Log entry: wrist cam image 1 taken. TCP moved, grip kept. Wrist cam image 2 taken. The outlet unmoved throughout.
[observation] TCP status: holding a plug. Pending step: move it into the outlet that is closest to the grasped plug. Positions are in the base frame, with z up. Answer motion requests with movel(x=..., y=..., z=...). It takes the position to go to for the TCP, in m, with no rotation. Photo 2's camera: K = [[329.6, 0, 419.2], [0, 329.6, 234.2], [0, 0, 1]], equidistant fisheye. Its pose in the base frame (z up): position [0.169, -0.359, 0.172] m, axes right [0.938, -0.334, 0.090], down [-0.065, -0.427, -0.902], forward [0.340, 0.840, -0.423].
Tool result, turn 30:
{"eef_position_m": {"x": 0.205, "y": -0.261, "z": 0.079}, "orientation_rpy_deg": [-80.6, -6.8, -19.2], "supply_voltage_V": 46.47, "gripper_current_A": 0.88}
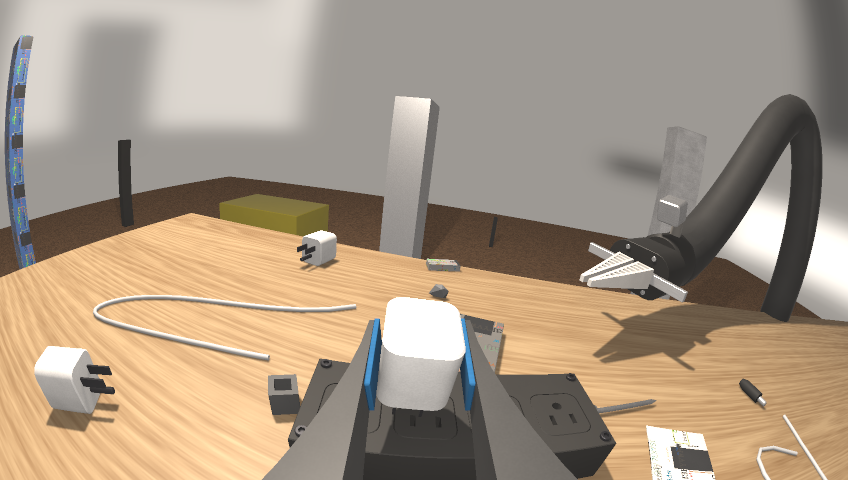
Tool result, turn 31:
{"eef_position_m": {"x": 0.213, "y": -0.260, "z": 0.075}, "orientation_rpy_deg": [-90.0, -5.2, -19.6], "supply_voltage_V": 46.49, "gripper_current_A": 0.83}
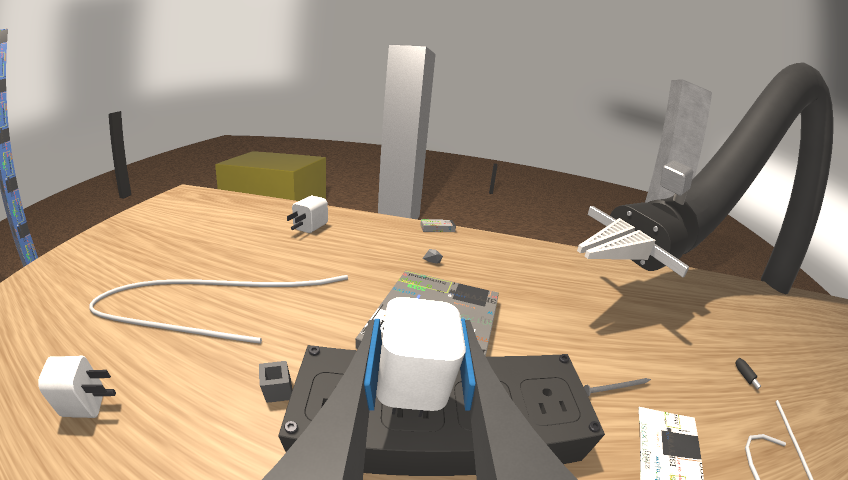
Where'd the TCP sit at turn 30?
{"x": 0.205, "y": -0.261, "z": 0.079}

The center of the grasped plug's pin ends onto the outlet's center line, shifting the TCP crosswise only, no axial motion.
movel(x=0.217, y=-0.259, z=0.075)

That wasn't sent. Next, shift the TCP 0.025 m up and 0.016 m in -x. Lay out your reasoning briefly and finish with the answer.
Now at {"x": 0.213, "y": -0.260, "z": 0.075}
Move by {"x": -0.016, "y": 0.000, "z": 0.025}
x: 0.213 - 0.016 = 0.197
y: -0.260 + 0.000 = -0.260
z: 0.075 + 0.025 = 0.100
=> movel(x=0.197, y=-0.260, z=0.100)
